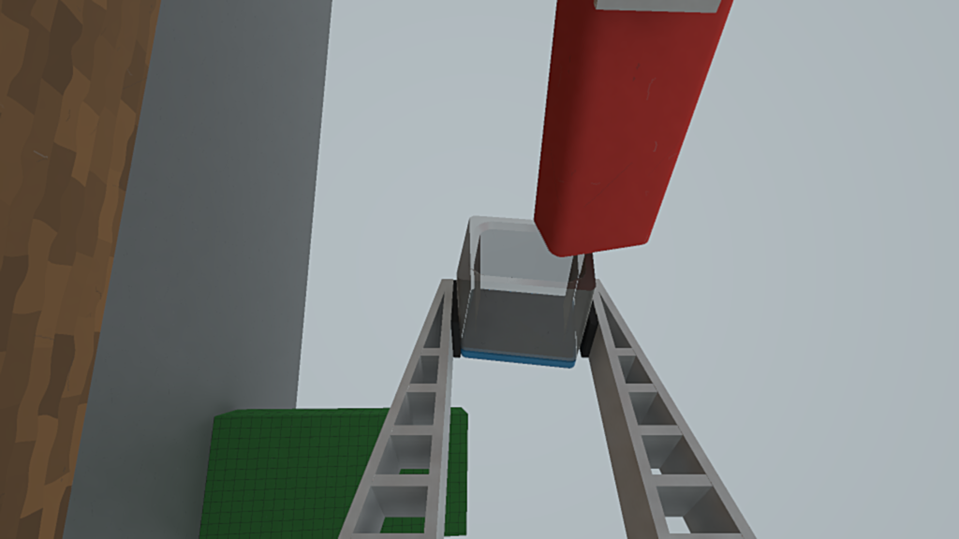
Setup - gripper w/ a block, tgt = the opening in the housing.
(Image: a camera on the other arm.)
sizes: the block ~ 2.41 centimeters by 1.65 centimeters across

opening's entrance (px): (527,249)
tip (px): (588,231)
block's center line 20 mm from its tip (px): (605,155)
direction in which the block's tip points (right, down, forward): [0.00, 0.72, 0.69]
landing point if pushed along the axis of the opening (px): (584,248)
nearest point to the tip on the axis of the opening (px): (528,232)
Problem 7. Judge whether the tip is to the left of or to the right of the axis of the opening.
right
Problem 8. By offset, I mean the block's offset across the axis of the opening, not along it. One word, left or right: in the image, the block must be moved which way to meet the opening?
left
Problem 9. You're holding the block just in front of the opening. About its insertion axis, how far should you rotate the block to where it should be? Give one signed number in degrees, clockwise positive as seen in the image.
+20°
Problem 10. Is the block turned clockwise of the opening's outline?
No.
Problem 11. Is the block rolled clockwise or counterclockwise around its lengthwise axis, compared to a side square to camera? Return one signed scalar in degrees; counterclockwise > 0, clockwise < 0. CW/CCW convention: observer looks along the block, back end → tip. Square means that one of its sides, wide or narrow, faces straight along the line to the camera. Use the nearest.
31
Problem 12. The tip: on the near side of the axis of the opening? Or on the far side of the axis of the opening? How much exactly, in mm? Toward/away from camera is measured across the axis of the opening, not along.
far side, 3 mm
